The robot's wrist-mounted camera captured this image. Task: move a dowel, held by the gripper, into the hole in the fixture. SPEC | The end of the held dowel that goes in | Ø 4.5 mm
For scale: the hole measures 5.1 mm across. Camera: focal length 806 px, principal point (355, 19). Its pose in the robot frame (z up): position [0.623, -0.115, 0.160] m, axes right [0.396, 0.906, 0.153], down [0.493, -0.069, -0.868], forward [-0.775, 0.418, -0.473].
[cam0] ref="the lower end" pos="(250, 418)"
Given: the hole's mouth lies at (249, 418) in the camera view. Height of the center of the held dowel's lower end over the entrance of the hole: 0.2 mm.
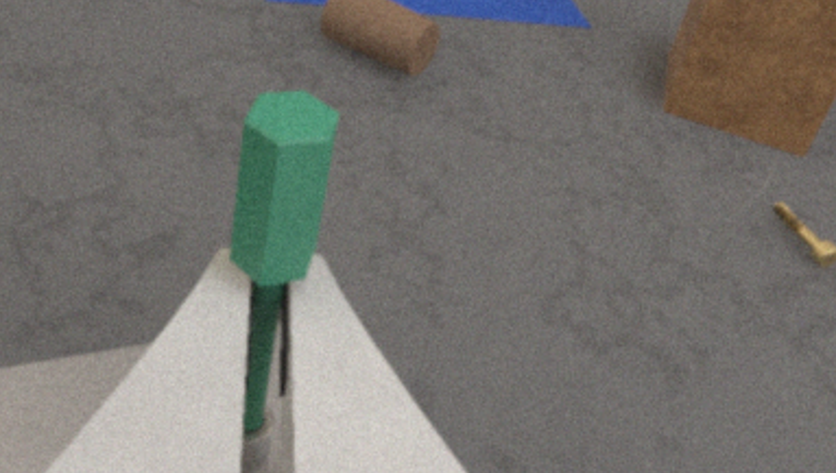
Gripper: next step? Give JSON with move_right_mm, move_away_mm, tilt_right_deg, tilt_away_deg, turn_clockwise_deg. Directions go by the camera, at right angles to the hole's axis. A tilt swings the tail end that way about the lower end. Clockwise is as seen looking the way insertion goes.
{"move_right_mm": -0.1, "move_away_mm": 0.1, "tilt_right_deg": 0, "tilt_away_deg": 0, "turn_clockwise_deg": 0}
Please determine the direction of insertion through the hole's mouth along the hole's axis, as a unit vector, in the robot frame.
[0.00, 0.00, -1.00]
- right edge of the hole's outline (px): (264, 420)
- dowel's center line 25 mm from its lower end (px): (264, 319)
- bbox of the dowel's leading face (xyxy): [237, 406, 263, 430]
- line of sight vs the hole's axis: 34.7°
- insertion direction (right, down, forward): [-0.15, 0.87, 0.47]
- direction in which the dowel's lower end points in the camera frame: [-0.15, 0.87, 0.47]
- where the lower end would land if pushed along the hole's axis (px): (250, 418)
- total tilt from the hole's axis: 0.2°
